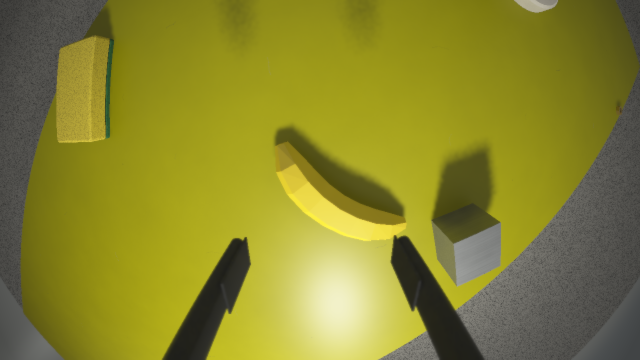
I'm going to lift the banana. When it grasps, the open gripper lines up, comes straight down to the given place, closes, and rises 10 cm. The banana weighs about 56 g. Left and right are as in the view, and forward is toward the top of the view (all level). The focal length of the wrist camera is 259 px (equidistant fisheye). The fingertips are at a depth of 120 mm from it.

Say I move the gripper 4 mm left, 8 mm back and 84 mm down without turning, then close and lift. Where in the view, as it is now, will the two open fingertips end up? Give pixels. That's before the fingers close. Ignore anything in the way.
[270, 205] and [358, 204]

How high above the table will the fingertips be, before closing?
11 mm

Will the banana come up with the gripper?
No
